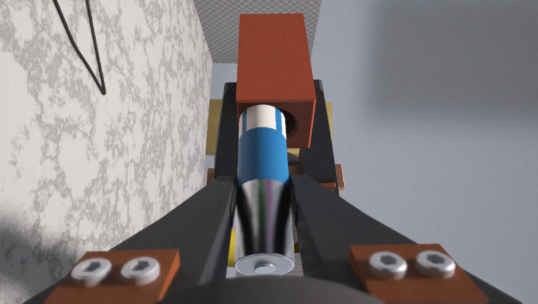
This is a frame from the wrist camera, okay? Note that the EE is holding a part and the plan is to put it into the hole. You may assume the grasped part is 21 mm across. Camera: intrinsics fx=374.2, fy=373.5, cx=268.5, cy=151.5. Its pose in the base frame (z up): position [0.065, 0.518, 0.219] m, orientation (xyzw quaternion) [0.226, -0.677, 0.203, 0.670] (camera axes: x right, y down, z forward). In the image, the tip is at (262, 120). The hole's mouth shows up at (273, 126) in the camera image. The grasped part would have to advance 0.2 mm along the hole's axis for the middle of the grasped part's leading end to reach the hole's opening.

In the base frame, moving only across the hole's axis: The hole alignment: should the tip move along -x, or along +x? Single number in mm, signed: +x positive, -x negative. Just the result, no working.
-4

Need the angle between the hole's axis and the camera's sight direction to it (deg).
47°

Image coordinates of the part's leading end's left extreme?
(239, 121)

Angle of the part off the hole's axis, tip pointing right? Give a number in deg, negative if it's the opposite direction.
0

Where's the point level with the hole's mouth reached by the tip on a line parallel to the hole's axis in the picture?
(262, 120)

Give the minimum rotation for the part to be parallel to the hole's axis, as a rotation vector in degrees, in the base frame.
[0, 0, 0]

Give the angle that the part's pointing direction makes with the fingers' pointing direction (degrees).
35°

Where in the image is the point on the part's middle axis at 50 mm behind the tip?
(263, 215)

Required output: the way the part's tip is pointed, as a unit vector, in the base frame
[-0.07, -1.00, -0.06]

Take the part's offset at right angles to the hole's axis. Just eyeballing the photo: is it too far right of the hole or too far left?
It's too far left.

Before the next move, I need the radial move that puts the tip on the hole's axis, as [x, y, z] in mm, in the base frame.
[-4.1, 0.0, 5.3]

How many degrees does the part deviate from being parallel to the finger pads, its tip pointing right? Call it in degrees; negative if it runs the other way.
0

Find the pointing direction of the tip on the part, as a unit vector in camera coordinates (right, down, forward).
[-0.02, -0.77, 0.63]

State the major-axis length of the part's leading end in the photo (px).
45 px

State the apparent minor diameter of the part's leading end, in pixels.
31 px

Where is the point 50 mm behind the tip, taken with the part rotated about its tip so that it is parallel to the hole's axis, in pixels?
(263, 215)

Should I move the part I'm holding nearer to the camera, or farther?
I should move it farther.

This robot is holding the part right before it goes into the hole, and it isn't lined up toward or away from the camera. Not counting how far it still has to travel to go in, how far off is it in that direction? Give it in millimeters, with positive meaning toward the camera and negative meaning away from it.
+4 mm
